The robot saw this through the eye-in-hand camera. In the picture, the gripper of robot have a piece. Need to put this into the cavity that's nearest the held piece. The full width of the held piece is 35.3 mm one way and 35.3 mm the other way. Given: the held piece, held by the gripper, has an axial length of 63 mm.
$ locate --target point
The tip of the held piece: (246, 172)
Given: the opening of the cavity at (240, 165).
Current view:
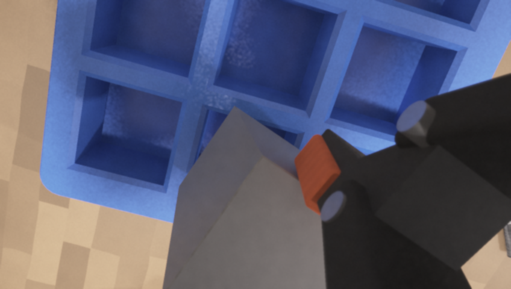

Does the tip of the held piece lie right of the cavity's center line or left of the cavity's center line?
right
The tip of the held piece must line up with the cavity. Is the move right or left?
left
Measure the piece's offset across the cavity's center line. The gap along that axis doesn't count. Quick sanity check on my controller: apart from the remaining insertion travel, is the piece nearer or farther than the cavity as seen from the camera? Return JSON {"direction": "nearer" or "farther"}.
{"direction": "nearer"}
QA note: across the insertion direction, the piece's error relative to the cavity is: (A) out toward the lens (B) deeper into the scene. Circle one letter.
A
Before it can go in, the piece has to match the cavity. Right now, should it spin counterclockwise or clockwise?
counterclockwise
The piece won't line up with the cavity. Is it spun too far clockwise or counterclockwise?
It's spun 19.7° too far clockwise.
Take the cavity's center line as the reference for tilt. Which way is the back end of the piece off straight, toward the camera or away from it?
Toward the camera, by 5.4°.
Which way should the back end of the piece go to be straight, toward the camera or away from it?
Away from the camera, by 5.4°.
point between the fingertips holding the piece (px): (273, 240)
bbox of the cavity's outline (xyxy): [185, 110, 298, 215]
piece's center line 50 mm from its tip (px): (270, 238)
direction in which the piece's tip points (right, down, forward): [-0.14, -0.25, 0.96]
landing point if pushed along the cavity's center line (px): (247, 162)
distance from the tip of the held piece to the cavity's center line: 3.0 mm
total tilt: 9.2°
